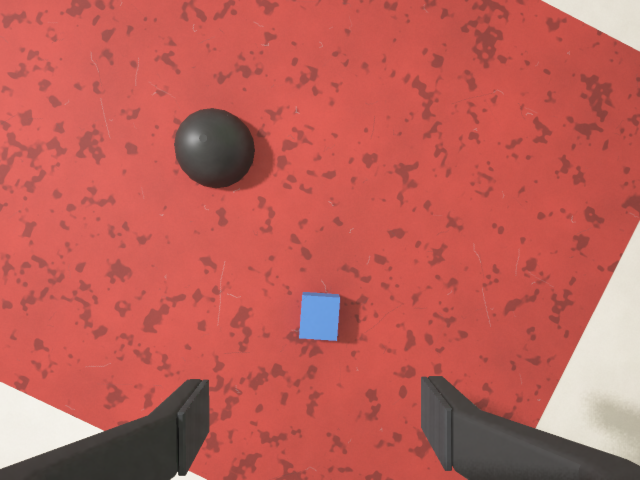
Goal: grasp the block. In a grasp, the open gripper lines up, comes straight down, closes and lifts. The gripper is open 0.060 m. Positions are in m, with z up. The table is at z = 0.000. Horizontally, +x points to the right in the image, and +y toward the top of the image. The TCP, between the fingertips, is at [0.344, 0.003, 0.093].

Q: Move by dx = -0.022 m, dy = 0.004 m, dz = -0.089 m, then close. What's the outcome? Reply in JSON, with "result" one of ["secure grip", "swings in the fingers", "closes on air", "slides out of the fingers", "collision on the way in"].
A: {"result": "collision on the way in"}
